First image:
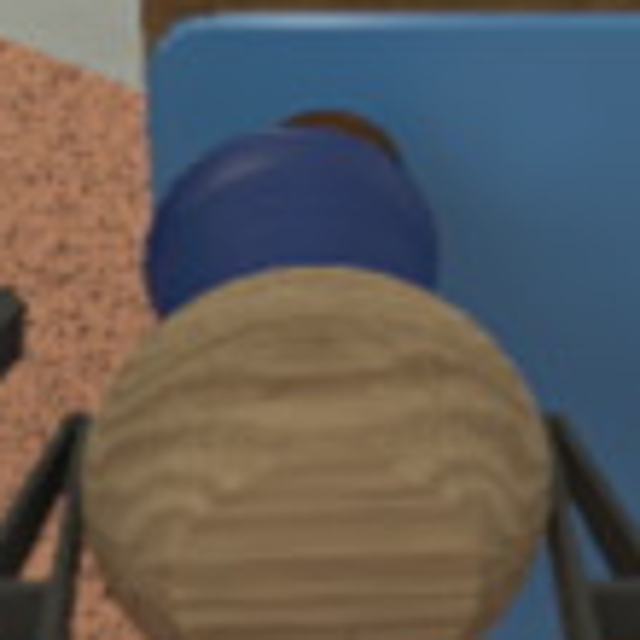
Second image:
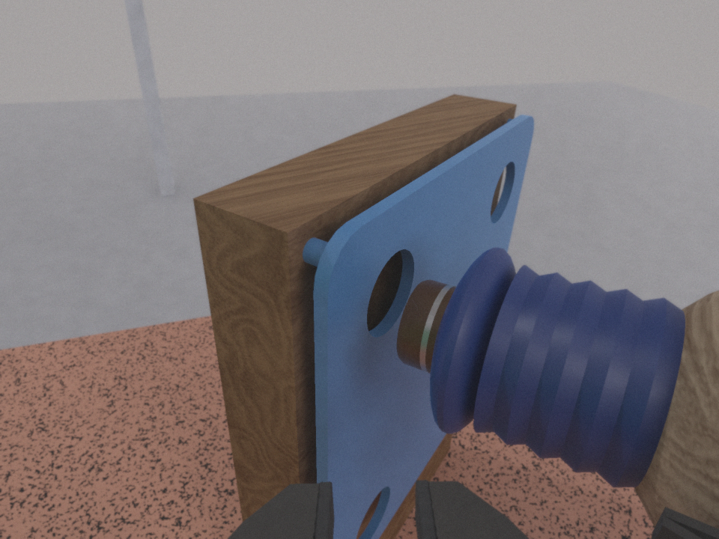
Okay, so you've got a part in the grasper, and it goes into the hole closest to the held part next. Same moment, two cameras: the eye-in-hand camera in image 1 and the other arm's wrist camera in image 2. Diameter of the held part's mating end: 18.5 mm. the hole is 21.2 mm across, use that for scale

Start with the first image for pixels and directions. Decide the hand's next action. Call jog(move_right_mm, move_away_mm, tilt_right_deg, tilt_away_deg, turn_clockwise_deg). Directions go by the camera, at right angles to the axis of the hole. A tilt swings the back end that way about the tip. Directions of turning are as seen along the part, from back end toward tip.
jog(5.6, -0.3, -3, 3, 0)
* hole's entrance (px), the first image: x=327, y=177
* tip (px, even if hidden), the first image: x=286, y=213
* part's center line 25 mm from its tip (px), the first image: x=296, y=311
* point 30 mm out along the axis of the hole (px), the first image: x=329, y=300
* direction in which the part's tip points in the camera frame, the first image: [-0.05, -0.54, 0.84]
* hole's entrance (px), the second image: x=391, y=293
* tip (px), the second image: x=415, y=320
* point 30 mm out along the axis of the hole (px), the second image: x=521, y=343
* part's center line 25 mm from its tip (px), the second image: x=535, y=358
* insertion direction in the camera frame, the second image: [-0.83, -0.31, 0.45]
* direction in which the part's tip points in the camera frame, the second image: [-0.87, -0.24, 0.44]
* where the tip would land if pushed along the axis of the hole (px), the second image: x=379, y=306
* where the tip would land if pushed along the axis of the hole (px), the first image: x=286, y=179
